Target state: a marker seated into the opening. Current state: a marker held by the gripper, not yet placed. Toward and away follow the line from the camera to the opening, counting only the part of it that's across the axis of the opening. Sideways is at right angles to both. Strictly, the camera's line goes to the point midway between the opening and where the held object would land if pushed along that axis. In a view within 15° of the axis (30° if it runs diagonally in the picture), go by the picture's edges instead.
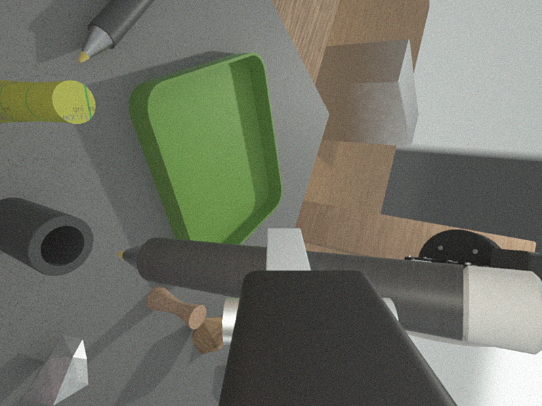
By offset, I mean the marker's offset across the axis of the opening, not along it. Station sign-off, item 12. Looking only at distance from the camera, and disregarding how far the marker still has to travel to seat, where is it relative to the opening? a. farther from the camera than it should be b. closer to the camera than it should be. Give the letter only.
a
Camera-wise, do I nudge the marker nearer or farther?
nearer
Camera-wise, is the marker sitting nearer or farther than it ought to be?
farther
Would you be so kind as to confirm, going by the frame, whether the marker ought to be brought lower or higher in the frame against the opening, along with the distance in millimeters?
Lower, 5.7 mm
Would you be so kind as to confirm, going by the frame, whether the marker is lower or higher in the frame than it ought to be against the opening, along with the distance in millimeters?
Higher, 5.7 mm
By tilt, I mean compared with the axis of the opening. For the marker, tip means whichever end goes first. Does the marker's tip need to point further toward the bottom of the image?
No
